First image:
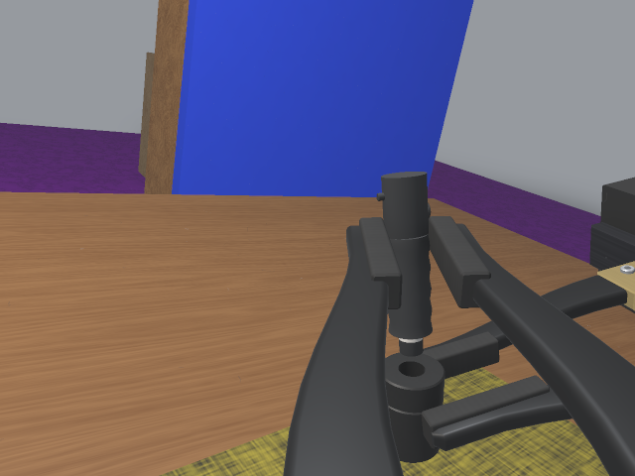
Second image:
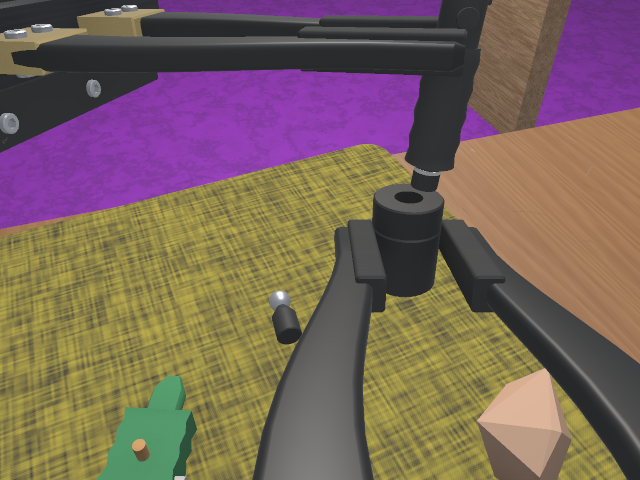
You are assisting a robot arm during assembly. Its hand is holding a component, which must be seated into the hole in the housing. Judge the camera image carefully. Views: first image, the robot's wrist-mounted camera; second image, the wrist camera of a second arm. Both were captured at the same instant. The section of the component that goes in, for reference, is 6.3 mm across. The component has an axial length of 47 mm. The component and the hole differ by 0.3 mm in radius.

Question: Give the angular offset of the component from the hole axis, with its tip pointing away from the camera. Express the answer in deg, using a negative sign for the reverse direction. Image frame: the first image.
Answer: -5
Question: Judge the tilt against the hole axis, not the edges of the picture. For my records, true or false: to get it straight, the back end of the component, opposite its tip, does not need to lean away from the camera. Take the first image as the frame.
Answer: True
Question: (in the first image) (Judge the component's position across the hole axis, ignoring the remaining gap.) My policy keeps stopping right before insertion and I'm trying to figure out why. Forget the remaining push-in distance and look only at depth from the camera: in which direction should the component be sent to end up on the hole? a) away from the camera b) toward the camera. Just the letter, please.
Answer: b
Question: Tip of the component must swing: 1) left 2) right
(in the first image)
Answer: 1
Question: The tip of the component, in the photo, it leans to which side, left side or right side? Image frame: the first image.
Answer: right
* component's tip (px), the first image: (411, 351)
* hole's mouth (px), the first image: (411, 368)
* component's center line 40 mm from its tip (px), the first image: (405, 204)
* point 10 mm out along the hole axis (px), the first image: (413, 335)
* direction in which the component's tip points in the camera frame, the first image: [0.08, 0.96, 0.25]
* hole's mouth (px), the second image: (408, 197)
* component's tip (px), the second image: (423, 186)
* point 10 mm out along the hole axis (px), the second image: (412, 158)
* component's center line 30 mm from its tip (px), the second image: (452, 55)
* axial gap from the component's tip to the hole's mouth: 3.3 mm
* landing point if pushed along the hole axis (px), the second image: (422, 199)
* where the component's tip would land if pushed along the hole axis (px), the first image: (410, 361)
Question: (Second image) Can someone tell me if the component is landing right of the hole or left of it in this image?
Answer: It's landing right of it.
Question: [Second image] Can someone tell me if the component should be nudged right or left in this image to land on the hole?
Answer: It should be nudged left.
